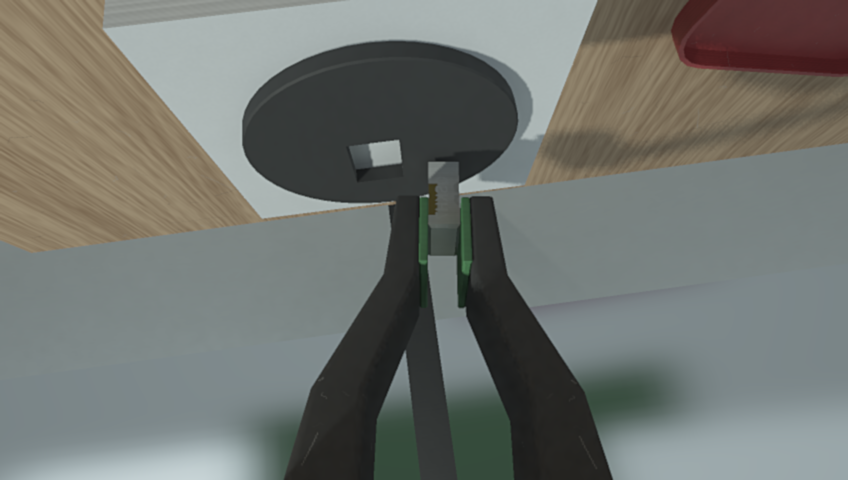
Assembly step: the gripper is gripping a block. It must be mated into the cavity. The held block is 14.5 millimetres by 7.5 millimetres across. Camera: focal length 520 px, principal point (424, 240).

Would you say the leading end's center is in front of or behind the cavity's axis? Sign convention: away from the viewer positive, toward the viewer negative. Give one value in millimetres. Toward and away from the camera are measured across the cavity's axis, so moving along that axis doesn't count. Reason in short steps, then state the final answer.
Leading end at (442, 177), cavity at (376, 162)
Gap along the axis ≈ 2.9 mm
Pushed straight in, it lands at (441, 168)
Its miss has a component of 13.8 px away from the viewer
Scale that way ≈ 1.77 px/mm
Offset = 13.8 / 1.77 = 7.8 mm
=> 7.8

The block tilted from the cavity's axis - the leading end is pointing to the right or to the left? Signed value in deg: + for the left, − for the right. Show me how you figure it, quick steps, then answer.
Leading end at (442, 177)
20 mm back along its center line: (443, 241)
If it were straight, that would be at (453, 248)
The difference has a component of 10.4 px to the left
At about 3.98 px/mm, that's 10.4 / 3.98 = 2.6 mm
Its tail end leans asin(2.6 / 20) = 7° that way, so its leading end points to the right
=> -7

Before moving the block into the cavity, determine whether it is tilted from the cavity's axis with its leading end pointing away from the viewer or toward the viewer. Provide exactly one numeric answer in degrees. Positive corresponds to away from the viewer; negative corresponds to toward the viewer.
13

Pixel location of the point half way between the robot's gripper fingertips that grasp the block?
(443, 224)

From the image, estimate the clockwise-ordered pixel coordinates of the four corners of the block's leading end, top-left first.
(431, 161), (455, 161), (452, 192), (431, 192)

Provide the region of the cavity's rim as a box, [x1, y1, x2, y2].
[345, 140, 403, 182]

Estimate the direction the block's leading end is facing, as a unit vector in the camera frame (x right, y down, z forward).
[0.01, -0.85, 0.53]

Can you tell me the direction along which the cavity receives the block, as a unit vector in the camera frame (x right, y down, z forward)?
[-0.13, -0.94, 0.33]
